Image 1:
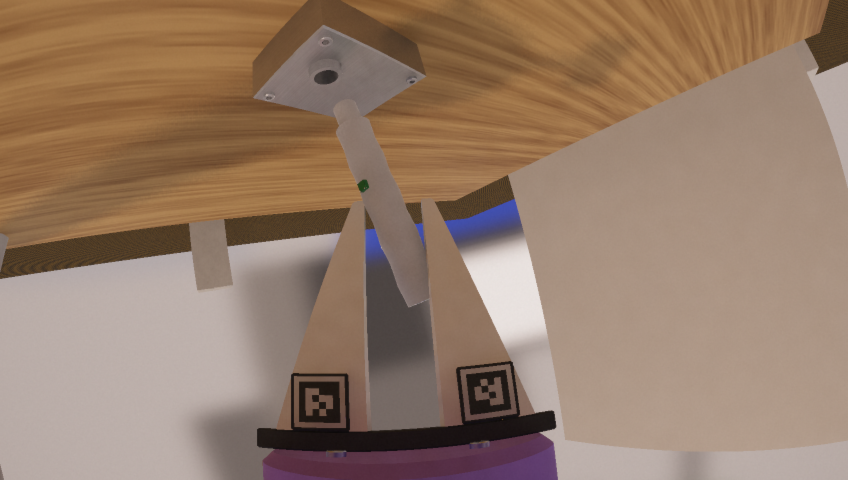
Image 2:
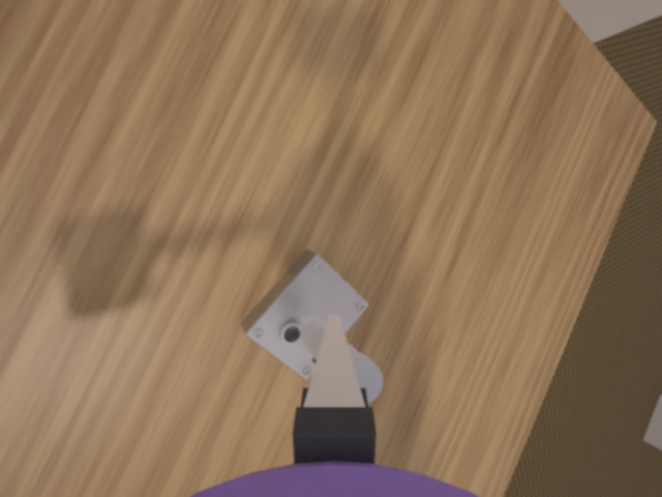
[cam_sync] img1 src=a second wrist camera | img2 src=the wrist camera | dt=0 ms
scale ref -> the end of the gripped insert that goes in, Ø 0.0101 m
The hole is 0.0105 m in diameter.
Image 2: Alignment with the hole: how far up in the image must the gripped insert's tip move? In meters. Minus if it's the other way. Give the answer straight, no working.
-0.0057
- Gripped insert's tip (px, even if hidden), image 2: [308, 330]
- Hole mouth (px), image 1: [326, 77]
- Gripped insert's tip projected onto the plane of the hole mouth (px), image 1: [340, 83]
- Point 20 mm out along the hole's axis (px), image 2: [301, 347]
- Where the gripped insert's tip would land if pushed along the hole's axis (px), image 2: [302, 323]
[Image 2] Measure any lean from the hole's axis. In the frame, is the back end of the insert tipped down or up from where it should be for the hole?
up
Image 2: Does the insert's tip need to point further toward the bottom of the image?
No
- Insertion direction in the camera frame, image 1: [-0.23, -0.97, 0.12]
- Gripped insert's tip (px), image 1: [344, 106]
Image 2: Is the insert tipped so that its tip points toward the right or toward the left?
Its tip points toward the right.
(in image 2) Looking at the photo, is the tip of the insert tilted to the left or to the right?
To the right.
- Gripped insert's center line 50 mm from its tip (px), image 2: [332, 353]
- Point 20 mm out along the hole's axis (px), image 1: [332, 116]
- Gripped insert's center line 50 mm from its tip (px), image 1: [386, 208]
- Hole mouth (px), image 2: [292, 334]
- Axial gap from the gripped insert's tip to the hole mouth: 0.0122 m
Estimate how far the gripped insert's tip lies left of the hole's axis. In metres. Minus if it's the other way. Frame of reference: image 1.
-0.0057
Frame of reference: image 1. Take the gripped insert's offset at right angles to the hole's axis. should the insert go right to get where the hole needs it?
no
